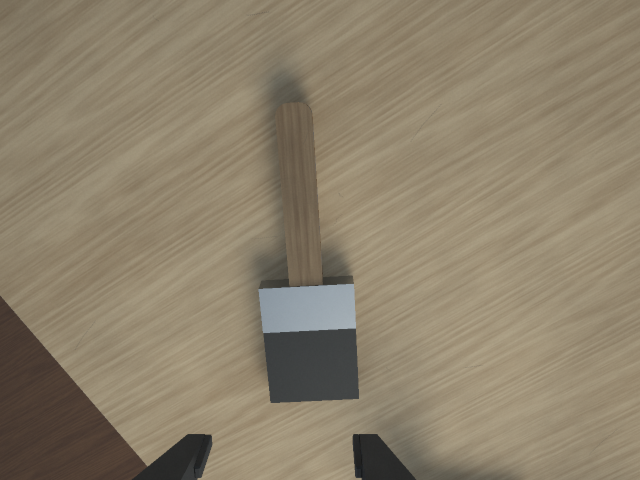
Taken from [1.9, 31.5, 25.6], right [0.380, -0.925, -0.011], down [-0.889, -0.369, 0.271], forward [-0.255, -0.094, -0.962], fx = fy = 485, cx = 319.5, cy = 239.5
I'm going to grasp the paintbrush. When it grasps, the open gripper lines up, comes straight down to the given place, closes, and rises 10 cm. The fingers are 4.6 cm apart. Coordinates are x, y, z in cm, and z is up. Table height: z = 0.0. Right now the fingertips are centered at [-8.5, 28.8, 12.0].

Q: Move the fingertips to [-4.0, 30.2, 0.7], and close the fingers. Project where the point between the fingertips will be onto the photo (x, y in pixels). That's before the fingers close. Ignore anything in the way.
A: [305, 220]

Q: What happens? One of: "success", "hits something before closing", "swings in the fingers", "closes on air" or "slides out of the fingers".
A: success

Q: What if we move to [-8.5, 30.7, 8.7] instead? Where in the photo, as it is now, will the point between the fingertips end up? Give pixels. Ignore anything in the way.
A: [242, 364]

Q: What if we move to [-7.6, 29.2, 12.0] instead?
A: [280, 415]
